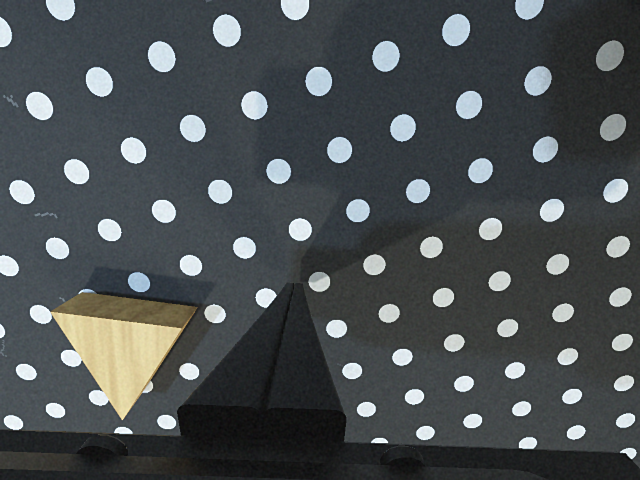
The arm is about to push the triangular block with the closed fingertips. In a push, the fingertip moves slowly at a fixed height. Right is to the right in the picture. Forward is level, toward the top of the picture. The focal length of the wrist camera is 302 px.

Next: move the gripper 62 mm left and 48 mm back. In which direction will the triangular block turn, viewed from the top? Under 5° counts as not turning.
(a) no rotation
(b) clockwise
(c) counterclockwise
b

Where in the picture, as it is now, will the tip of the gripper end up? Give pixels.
(130, 410)

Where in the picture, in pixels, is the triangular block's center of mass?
(130, 343)

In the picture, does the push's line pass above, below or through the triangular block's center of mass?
Below it

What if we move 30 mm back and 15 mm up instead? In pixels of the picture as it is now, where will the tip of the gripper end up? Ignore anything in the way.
(293, 404)

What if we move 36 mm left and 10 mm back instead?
(188, 321)

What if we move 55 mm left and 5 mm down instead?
(134, 285)
